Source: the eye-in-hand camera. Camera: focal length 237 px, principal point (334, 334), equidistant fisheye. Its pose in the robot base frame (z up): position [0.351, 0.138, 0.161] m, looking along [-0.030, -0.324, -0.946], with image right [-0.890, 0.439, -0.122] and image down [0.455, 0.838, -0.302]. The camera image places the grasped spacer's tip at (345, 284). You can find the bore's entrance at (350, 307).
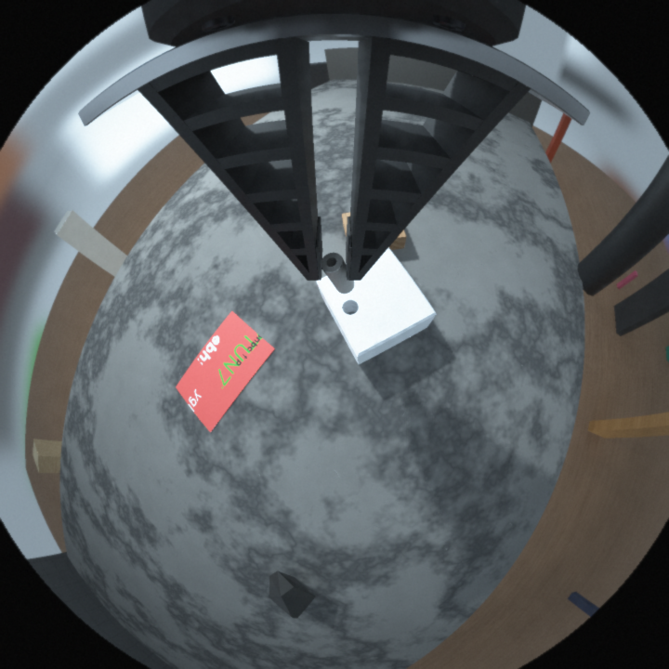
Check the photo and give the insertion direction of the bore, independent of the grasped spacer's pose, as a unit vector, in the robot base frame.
[0.00, 0.00, -1.00]

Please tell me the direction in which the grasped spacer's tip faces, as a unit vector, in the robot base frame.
[-0.18, -0.01, -0.98]

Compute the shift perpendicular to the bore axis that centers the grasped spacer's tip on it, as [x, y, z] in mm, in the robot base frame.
[-0.8, 0.6, 0.0]

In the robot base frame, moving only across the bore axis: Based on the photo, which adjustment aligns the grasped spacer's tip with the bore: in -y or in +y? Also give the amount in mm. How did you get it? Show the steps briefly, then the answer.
Move right ≈ 1.0 mm, along [-0.94, 0.33, 0.00]
Move away from the camera ≈ -0.3 mm, along [-0.33, -0.94, 0.00]
y: 1.0 × 0.33 + -0.3 × -0.94 = 0.6 mm
Answer: +y, 0.6 mm

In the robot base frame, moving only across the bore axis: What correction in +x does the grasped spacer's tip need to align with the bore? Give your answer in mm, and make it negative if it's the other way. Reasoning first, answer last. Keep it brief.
Move right ≈ 1.0 mm, along [-0.94, 0.33, 0.00]
Move away from the camera ≈ -0.3 mm, along [-0.33, -0.94, 0.00]
x: 1.0 × -0.94 + -0.3 × -0.33 = -0.8 mm
Answer: -0.8

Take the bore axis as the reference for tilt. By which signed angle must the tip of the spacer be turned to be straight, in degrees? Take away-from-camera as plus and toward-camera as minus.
-4°

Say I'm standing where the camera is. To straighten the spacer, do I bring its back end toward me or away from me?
Away

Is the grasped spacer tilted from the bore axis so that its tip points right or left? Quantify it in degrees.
Right, 9°

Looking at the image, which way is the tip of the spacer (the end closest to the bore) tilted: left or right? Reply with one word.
right

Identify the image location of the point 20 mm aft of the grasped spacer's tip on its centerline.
(334, 267)

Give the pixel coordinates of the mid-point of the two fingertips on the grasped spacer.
(334, 264)

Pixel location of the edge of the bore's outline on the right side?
(358, 305)

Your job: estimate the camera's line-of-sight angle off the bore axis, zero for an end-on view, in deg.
24°

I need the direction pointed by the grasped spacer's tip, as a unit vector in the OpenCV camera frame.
[0.27, 0.20, 0.94]

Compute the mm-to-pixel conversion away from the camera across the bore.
1.5

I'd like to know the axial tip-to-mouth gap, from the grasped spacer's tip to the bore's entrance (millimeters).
27.8 mm

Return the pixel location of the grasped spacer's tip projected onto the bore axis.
(347, 285)

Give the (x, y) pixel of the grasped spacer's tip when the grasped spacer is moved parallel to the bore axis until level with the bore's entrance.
(348, 306)

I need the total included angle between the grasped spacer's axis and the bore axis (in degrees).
10°
